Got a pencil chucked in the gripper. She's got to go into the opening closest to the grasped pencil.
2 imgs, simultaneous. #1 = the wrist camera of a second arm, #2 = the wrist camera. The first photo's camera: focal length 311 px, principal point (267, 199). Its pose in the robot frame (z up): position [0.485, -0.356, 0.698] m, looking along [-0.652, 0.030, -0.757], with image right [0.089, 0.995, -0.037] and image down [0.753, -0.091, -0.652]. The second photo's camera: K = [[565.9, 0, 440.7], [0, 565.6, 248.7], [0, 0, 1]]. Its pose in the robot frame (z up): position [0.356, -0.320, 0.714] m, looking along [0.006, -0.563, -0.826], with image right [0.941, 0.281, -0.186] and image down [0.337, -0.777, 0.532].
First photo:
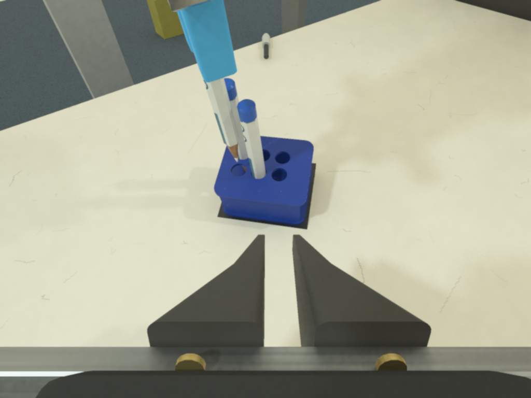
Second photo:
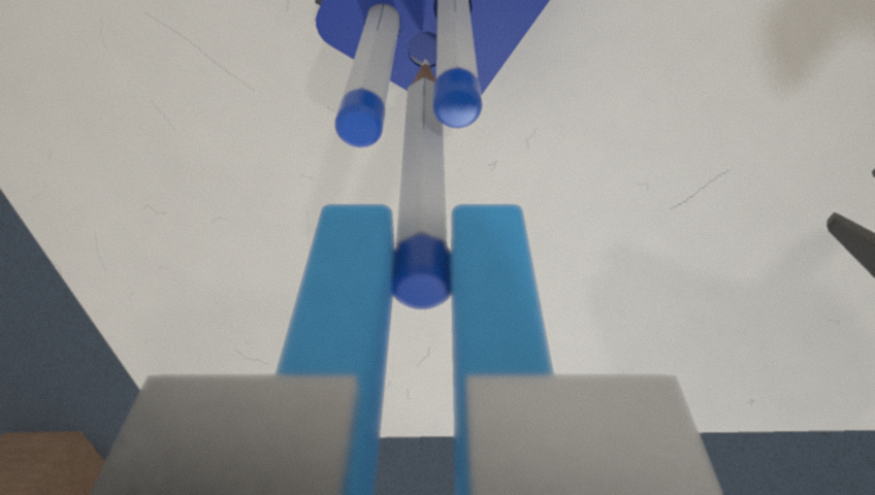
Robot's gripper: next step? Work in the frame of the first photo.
Shift the pencil 0.7 mm left. Then guide it straight in.
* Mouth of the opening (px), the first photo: (238, 169)
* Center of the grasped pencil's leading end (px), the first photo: (237, 161)
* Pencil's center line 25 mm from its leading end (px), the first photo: (230, 136)
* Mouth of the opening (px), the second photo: (426, 50)
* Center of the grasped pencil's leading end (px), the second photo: (425, 61)
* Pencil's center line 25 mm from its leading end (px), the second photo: (424, 102)
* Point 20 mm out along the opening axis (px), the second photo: (424, 79)
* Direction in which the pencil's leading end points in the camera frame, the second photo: [-0.01, -0.64, 0.77]
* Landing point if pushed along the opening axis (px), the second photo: (426, 48)
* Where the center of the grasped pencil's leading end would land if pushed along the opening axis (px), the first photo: (239, 169)
